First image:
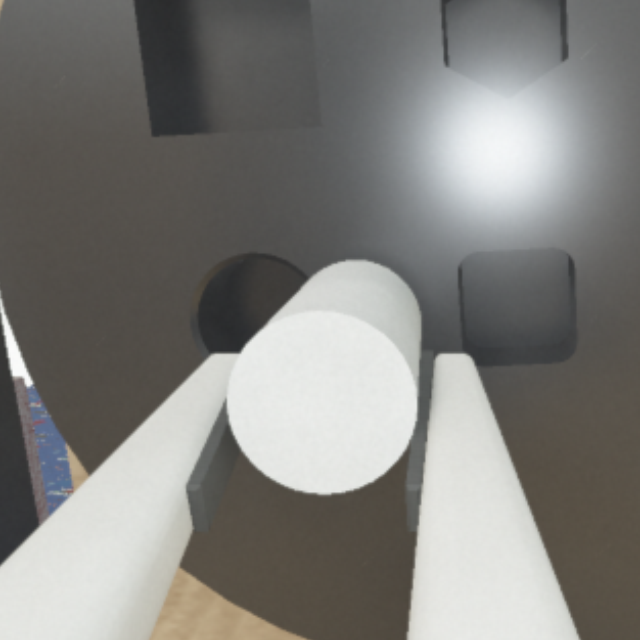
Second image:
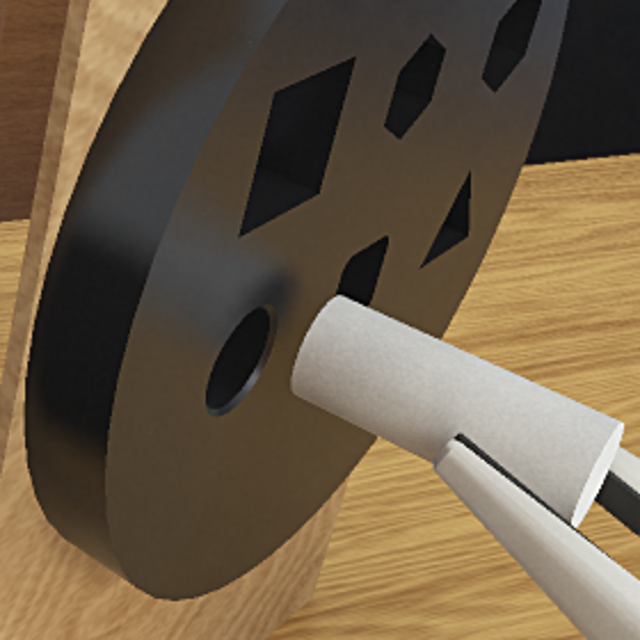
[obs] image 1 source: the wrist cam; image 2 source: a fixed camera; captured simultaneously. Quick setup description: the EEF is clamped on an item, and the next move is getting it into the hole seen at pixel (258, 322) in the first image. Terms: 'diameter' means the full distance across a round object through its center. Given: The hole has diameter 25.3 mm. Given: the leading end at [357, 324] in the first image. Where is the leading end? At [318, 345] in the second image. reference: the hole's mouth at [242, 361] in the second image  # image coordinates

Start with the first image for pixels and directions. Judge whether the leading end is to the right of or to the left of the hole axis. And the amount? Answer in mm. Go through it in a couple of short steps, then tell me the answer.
Leading end at [357, 324], hole at [258, 322]
Gap along the axis ≈ 7.2 mm
Pushed straight in, it lands at [362, 318]
Its miss has a component of 104.2 px right
Scale that way ≈ 4.96 px/mm
Offset = 104.2 / 4.96 = 21.0 mm
Final answer: 21.0 mm right

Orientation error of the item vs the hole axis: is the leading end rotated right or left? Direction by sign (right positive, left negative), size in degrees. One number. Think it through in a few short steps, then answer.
Leading end at [357, 324]
50 mm back along its center line: [331, 384]
If it were straight, that would be at [307, 386]
The difference has a component of 23.6 px right
At about 6.96 px/mm, that's 23.6 / 6.96 = 3.4 mm
Its tail end leans asin(3.4 / 50) = 4° that way, so its leading end points left
Final answer: -4

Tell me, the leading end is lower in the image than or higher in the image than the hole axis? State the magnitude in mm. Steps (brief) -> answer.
Leading end at [357, 324], hole at [258, 322]
Gap along the axis ≈ 7.2 mm
Pushed straight in, it lands at [362, 318]
Its miss has a component of 4.0 px toward the top of the picture
Scale that way ≈ 4.92 px/mm
Offset = 4.0 / 4.92 = 0.8 mm
Final answer: 0.8 mm higher
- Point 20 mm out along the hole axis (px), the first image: [231, 341]
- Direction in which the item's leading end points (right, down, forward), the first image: [-0.05, -0.24, 0.97]
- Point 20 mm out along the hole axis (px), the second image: [323, 405]
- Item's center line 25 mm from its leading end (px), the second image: [424, 395]
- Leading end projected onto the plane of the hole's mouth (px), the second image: [290, 330]
